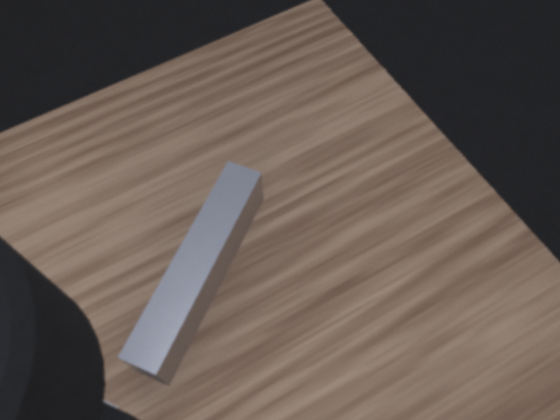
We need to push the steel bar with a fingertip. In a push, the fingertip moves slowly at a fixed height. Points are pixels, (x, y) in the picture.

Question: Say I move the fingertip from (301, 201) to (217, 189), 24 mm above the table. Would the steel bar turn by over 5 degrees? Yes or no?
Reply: Yes

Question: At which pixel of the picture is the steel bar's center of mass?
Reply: (199, 268)

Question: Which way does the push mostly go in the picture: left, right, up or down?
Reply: left
